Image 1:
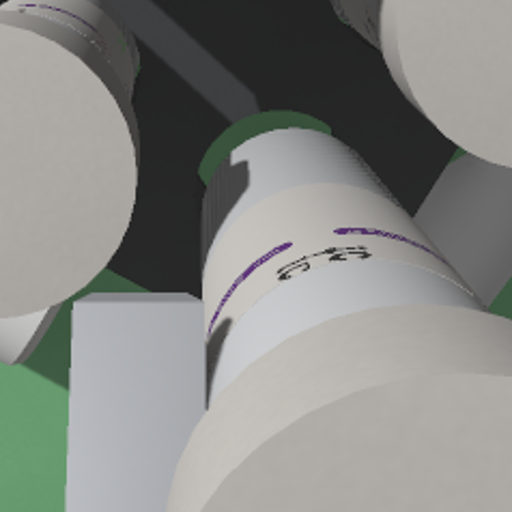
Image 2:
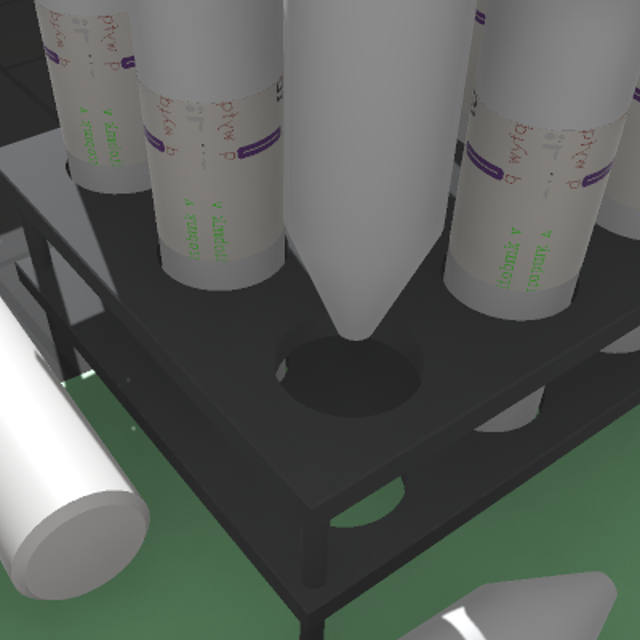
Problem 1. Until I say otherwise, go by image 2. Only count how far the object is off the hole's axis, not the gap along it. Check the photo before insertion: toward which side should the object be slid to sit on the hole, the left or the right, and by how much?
The left, 0.7 mm
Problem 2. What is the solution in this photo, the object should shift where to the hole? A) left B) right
A
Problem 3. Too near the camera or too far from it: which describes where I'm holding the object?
Too far from it.
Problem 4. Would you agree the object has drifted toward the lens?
No
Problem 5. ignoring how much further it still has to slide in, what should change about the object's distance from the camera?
make it closer
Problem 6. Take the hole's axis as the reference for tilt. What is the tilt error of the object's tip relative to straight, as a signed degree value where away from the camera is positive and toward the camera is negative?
-4°
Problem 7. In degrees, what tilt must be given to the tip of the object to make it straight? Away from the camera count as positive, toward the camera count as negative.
+4°
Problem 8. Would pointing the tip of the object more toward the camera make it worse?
Yes
